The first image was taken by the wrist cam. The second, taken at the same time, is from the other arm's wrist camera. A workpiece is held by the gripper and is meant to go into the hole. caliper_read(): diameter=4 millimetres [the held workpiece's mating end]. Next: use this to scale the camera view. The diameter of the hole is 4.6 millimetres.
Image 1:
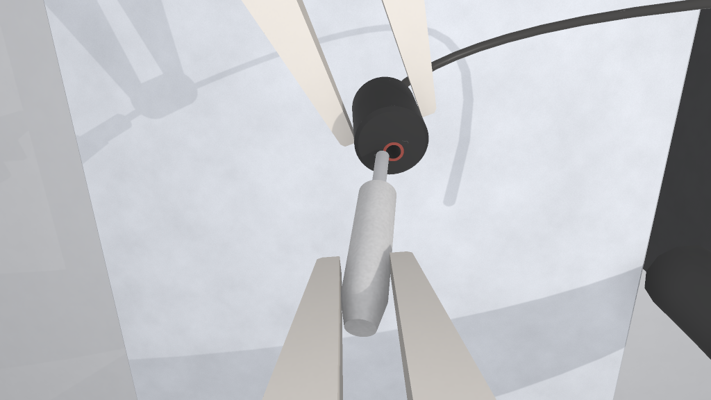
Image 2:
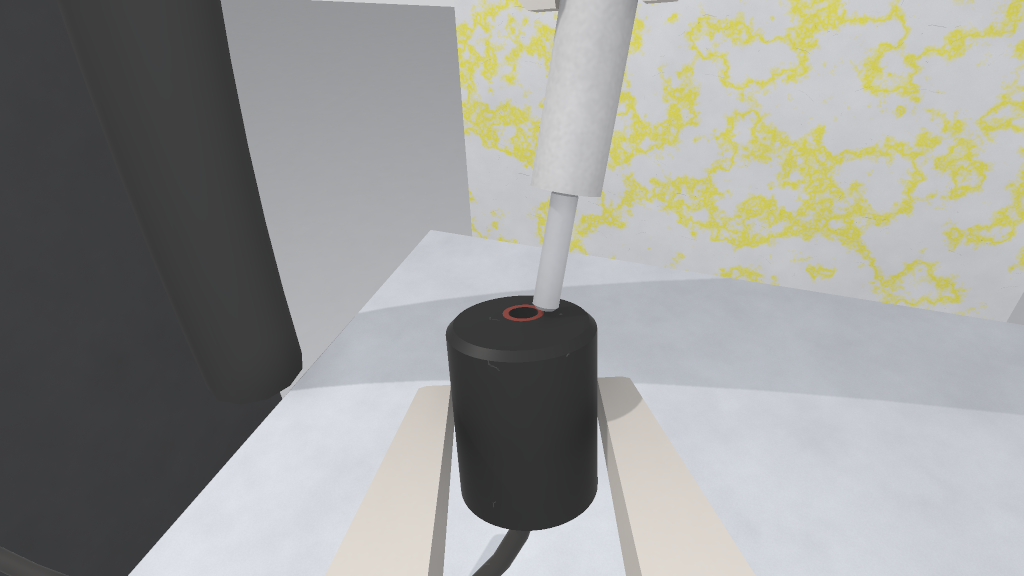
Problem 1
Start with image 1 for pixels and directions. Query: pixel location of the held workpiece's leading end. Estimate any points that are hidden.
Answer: (382,154)

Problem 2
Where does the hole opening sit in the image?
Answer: (393,151)

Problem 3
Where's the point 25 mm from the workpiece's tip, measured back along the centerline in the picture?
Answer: (375,212)

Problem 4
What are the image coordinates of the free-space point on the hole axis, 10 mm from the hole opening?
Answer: (397,167)

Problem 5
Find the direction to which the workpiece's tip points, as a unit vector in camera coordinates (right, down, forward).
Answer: [0.12, -0.67, 0.73]

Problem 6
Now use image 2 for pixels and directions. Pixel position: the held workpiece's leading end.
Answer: (544,308)

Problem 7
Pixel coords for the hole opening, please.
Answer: (523,312)

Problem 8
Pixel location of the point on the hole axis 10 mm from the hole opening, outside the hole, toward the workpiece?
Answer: (520,250)

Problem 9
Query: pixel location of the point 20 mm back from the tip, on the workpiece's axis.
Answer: (568,176)

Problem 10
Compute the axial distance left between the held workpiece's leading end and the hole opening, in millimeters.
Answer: 0.8

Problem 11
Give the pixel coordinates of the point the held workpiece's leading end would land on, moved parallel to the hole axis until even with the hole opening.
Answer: (545,313)

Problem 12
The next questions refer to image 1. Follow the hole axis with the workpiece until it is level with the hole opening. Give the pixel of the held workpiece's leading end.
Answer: (382,153)

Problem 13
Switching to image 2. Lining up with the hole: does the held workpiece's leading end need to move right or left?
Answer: Left

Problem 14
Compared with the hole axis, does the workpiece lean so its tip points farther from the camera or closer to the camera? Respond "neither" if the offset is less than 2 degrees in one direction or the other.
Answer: Closer

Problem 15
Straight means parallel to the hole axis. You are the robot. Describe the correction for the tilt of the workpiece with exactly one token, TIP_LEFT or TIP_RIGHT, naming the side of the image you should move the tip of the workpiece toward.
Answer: TIP_RIGHT

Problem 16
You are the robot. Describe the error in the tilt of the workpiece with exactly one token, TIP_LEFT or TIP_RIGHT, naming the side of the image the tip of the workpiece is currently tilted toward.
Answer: TIP_LEFT
